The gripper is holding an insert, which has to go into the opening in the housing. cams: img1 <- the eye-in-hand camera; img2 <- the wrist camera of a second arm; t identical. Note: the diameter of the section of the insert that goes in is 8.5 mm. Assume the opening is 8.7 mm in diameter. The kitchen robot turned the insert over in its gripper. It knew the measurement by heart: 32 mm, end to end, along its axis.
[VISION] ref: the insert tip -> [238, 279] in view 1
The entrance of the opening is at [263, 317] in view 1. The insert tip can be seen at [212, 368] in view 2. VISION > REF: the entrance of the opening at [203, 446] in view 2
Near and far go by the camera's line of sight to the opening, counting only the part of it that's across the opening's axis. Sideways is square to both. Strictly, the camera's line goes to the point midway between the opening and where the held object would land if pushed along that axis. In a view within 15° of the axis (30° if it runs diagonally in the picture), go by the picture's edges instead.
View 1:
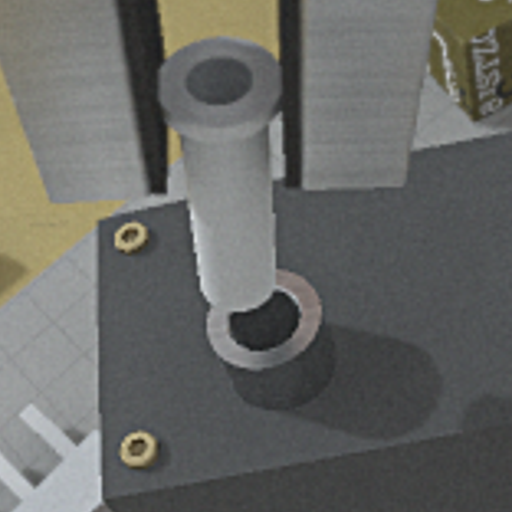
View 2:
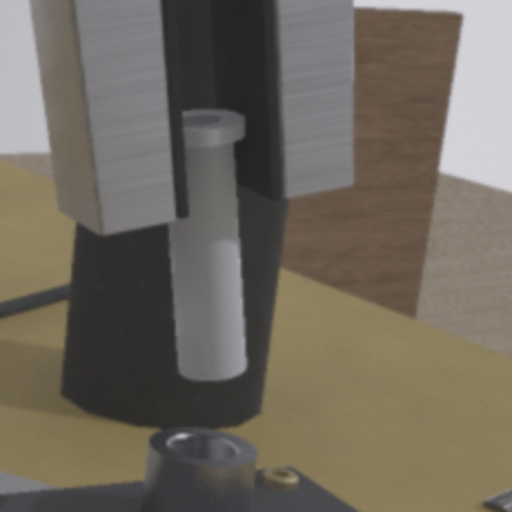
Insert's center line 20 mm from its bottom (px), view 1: [227, 164]
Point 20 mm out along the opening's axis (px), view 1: [220, 217]
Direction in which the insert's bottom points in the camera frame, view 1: [0.01, 0.46, 0.89]
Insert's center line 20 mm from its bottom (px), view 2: [202, 216]
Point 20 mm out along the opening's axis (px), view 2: [222, 295]
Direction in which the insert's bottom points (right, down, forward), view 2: [0.08, 0.94, 0.34]
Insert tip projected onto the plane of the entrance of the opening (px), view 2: [203, 442]
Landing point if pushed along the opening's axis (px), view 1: [259, 327]
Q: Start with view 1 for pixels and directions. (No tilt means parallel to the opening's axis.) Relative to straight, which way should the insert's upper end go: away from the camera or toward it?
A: Its upper end should go away from the camera.
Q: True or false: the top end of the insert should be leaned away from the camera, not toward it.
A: True
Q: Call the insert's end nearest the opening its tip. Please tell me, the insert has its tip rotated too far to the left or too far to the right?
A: Too far to the left.
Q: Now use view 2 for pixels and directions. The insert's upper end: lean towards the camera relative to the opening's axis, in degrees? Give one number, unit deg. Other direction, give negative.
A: 4.6
